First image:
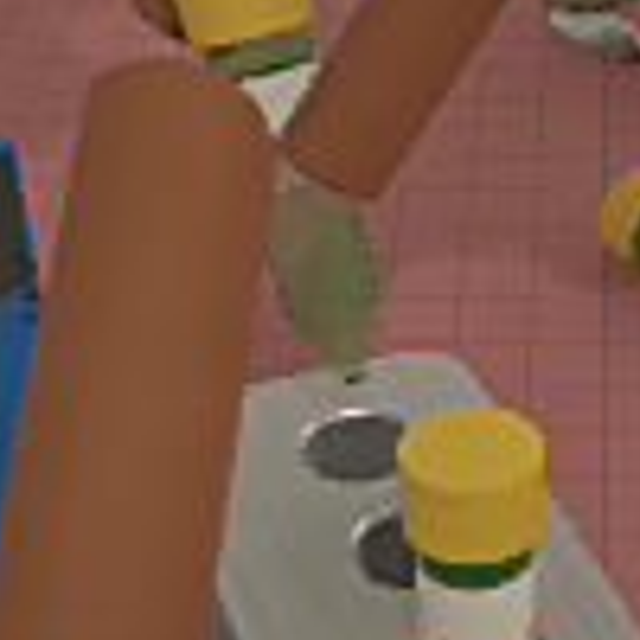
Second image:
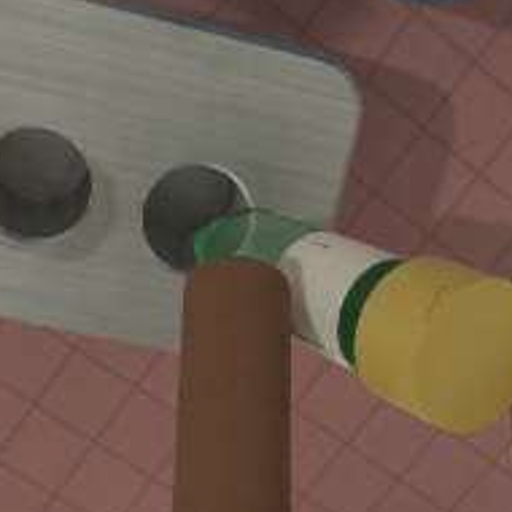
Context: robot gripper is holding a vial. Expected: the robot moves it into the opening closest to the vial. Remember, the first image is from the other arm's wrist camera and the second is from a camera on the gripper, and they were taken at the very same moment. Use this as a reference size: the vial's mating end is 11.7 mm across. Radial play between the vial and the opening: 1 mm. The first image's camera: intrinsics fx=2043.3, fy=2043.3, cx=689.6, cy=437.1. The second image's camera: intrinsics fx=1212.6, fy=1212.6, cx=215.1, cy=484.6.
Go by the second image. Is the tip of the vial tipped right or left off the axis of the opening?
Left
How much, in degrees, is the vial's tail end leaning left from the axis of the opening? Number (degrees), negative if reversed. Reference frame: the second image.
-24
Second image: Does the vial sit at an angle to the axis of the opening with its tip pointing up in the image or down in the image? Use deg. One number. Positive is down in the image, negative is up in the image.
+1
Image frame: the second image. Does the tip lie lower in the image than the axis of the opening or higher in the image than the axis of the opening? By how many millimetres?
Lower, 0.1 mm
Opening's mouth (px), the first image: x=359, y=444
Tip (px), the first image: x=355, y=379
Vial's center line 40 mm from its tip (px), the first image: x=254, y=40
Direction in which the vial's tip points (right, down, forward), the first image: [0.23, 0.93, 0.30]
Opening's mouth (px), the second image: x=196, y=220
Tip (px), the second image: x=203, y=239
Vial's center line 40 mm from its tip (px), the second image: x=410, y=328
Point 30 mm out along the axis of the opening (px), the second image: x=221, y=288
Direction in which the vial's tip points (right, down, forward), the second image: [-0.49, -0.37, 0.79]
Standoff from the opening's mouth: 9.4 mm
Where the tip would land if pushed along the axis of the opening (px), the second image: x=196, y=221
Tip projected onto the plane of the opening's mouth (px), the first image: x=360, y=444
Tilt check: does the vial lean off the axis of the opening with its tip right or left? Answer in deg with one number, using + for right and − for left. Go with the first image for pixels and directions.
+12
